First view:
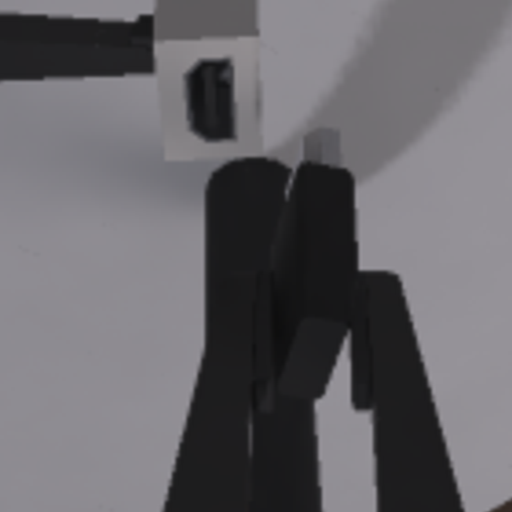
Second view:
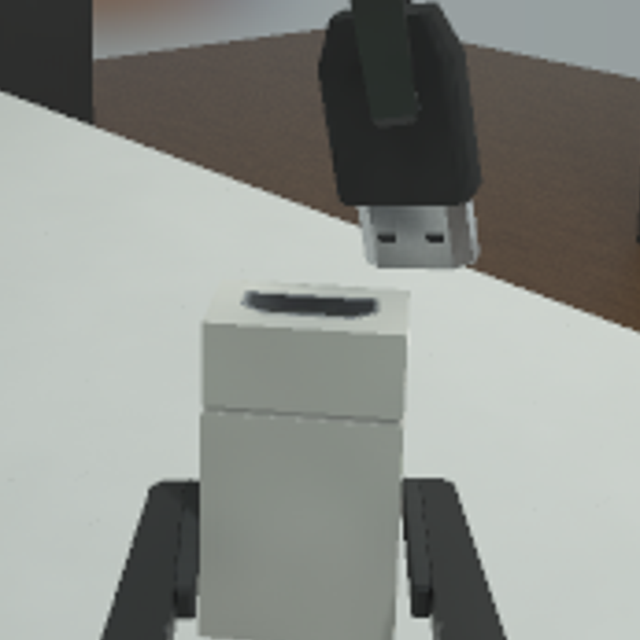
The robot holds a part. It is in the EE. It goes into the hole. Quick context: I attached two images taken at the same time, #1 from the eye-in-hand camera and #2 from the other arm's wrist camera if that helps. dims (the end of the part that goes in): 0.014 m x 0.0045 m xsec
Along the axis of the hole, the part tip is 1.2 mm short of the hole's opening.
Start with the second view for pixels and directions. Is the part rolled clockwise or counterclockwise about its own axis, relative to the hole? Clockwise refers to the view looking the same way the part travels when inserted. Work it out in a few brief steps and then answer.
Across its tip, its midline runs from (367, 262) to (475, 262)
Matched to the hole, that would run from (364, 268) to (476, 256)
So it's rolled about 15° clockwise
So: Clockwise

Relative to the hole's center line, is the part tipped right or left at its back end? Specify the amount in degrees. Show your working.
Tip at (420, 262)
10 mm back along its center line: (409, 187)
If it were straight, that would be at (423, 185)
The difference has a component of 14.5 px left
At about 8.18 px/mm, that's 14.5 / 8.18 = 1.8 mm
Its back end leans asin(1.8 / 10) = 10° that way, so its tip points right
So: Left, 10°

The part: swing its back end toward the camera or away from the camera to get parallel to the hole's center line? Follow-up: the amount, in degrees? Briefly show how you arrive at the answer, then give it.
Tip at (420, 262)
10 mm back along its center line: (409, 187)
If it were straight, that would be at (423, 185)
The difference has a component of 1.3 px toward the camera
At about 2.41 px/mm, that's 1.3 / 2.41 = 0.5 mm
Its back end leans asin(0.5 / 10) = 3° that way, so its tip points away from the camera
So: Away, 3°

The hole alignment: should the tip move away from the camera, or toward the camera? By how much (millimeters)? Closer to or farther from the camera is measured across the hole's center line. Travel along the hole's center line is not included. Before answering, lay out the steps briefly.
The second view: tip at (420, 262), hole at (309, 305)
The first view: tip at (310, 165), hole at (210, 101)
Let g be the gap along the axis, d the offset away from the second view's camera, and s the offset to the right in the second view
s ≈ 13.0 mm
In the second view it looks 5.7 mm out along the axis: 0.92 g + 0.38 d - 0.02 s = 5.7
In the first view it looks 13.6 mm across the axis (right is positive): 1.0 d + 0.09 s = 13.6
Solving: g = 1.3 mm, d = 12.4 mm
So: Toward, 12.4 mm

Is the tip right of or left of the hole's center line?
Right

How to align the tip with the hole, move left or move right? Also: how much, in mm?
Left, 13.0 mm
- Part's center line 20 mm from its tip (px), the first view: (311, 276)
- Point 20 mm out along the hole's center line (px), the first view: (210, 229)
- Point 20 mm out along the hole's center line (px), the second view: (314, 138)
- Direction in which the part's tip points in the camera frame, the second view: [0.15, 0.96, 0.22]
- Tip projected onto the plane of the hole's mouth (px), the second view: (420, 271)
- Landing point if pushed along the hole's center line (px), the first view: (309, 158)
